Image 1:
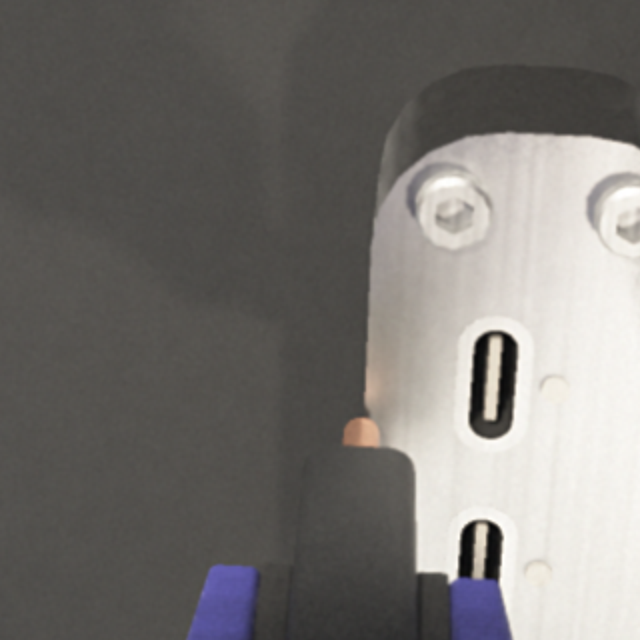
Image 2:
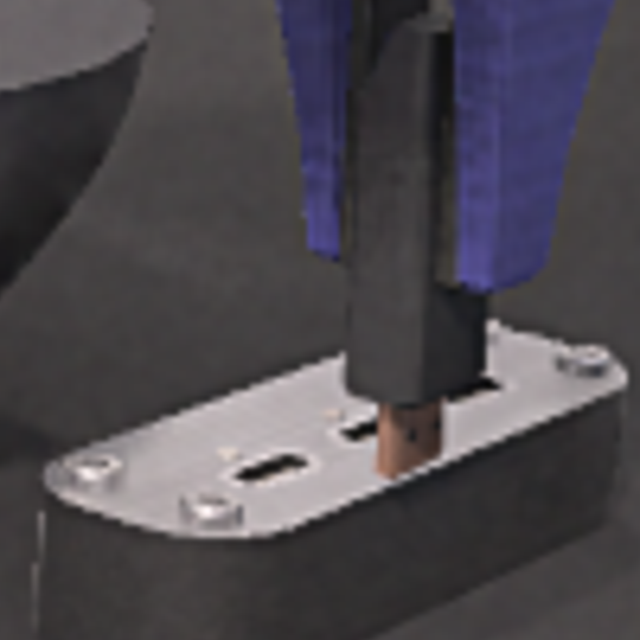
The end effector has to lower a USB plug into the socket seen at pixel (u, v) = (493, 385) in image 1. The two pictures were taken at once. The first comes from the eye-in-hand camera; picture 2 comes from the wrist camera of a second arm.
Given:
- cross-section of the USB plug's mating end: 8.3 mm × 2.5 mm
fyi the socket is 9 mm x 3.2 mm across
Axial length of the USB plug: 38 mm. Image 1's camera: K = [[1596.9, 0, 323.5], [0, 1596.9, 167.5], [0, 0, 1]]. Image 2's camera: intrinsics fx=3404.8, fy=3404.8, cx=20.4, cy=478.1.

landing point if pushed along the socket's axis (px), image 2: (407, 479)
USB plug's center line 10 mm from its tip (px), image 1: (356, 548)
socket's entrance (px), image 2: (272, 469)

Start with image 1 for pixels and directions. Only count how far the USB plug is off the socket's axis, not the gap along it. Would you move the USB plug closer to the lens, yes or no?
Yes

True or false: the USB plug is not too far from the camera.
False
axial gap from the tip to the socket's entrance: 1.2 mm

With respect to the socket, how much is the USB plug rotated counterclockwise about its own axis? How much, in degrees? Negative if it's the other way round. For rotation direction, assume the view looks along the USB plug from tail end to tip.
0

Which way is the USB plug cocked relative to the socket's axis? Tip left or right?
left
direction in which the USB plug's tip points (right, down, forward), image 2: [-0.02, 0.94, 0.33]
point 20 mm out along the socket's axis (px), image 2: (292, 240)
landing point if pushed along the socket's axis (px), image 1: (360, 457)
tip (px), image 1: (359, 466)
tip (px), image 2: (408, 466)
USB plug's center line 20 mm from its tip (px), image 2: (423, 235)
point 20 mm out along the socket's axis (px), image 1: (500, 558)

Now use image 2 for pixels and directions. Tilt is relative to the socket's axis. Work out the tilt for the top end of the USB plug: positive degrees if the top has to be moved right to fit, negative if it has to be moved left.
+2°
